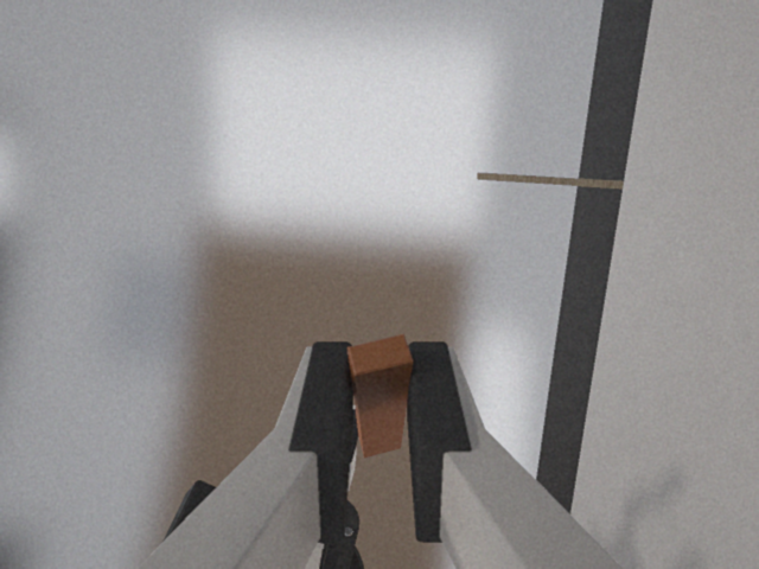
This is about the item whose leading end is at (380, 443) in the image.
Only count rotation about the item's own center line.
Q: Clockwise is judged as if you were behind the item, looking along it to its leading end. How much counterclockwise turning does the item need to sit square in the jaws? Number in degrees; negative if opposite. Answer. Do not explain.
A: -15

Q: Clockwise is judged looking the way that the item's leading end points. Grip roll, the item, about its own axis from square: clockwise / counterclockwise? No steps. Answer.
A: Counterclockwise

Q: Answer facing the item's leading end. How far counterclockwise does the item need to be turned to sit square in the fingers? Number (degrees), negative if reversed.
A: 15

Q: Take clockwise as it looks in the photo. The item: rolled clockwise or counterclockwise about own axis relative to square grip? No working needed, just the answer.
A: Counterclockwise

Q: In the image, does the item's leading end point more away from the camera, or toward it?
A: Away
